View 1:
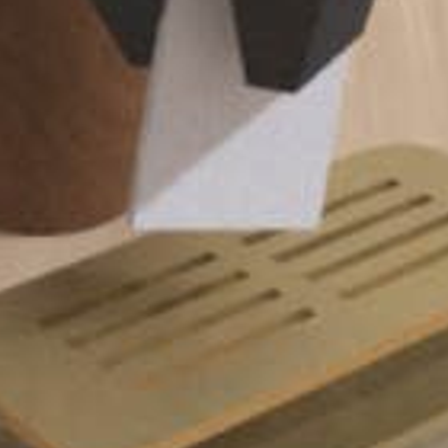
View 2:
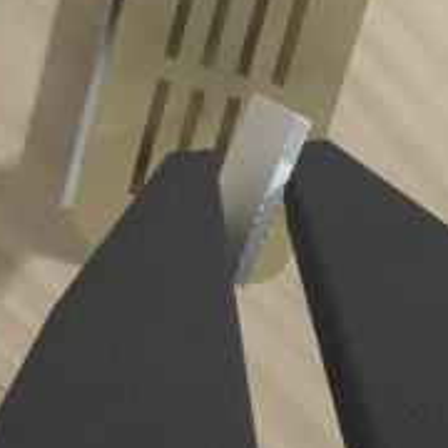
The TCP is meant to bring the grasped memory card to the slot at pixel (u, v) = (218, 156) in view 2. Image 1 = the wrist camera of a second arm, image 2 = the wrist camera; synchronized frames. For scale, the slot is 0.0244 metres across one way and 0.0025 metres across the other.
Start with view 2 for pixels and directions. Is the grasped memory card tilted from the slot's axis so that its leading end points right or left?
Left
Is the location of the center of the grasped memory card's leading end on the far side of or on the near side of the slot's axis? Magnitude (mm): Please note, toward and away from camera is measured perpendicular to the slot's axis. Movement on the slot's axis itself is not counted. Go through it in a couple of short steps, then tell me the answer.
View 2: leading end at (232, 158), slot at (218, 156)
View 1: leading end at (223, 227), slot at (192, 328)
Let g be the gap along the axis, d the offset away from view 2's camera, and s the offset to the right in view 2
s ≈ 2.5 mm
In view 2 it looks 0.7 mm out along the axis: 0.44 g + 0.9 d - 0.02 s = 0.7
In view 1 it looks 10.9 mm out along the axis: 0.89 g - 0.38 d - 0.27 s = 10.9
Solving: g = 11.1 mm, d = -4.6 mm
Answer: Near side, 4.6 mm
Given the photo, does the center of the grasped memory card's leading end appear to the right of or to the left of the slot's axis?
Right
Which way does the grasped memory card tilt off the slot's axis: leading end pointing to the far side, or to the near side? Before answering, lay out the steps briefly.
Leading end at (232, 158)
30 mm back along its center line: (268, 197)
If it were straight, that would be at (251, 256)
The difference has a component of 50.8 px to the near side
At about 6.68 px/mm, that's 50.8 / 6.68 = 7.6 mm
Its back end leans asin(7.6 / 30) = 15° that way, so its leading end points to the far side
Answer: Far side
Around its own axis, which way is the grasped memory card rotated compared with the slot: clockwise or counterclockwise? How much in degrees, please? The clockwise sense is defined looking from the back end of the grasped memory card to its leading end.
Clockwise, 10 degrees
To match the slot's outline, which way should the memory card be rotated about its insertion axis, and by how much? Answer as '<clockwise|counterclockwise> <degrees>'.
counterclockwise 10
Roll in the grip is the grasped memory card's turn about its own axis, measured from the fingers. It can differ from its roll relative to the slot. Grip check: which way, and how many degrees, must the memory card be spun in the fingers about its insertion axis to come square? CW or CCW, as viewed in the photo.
CCW 30°
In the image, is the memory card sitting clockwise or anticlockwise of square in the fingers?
clockwise
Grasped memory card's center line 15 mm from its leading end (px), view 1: (244, 103)
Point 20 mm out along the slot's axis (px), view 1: (178, 170)
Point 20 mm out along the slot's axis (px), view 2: (226, 209)
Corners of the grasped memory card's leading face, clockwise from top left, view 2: (253, 93), (263, 98), (211, 225), (200, 220)
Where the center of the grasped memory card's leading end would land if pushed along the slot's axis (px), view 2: (227, 132)
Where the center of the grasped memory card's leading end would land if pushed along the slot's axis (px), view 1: (230, 313)
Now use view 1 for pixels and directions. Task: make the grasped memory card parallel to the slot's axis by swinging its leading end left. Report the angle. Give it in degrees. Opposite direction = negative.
-14
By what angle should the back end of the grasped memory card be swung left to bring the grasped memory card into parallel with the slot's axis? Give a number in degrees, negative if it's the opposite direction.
14
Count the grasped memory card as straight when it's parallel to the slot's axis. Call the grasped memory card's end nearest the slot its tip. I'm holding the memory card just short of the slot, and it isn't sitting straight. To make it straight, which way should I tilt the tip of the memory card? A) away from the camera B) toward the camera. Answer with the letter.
A
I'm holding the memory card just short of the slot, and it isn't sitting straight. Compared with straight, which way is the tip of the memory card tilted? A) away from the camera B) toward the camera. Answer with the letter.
B
